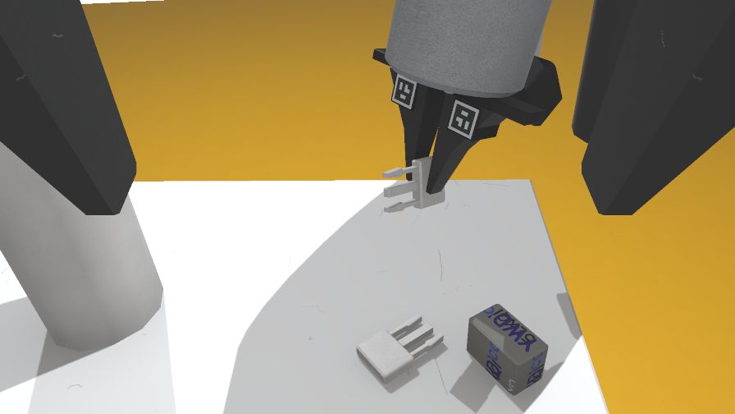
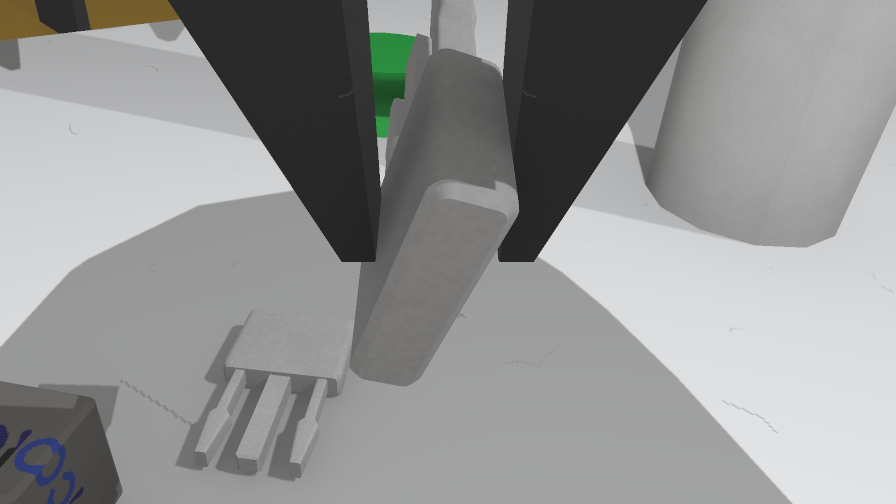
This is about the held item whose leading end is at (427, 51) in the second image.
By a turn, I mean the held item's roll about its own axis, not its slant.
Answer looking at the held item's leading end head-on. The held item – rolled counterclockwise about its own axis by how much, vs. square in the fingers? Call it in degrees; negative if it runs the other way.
+19

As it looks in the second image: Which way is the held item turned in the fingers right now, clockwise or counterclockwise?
Clockwise

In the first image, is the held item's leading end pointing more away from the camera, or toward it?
Toward

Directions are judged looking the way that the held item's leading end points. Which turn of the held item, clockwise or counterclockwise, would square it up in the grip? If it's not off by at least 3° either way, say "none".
Counterclockwise

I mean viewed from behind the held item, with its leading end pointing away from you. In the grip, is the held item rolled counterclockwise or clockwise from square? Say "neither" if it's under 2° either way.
Clockwise
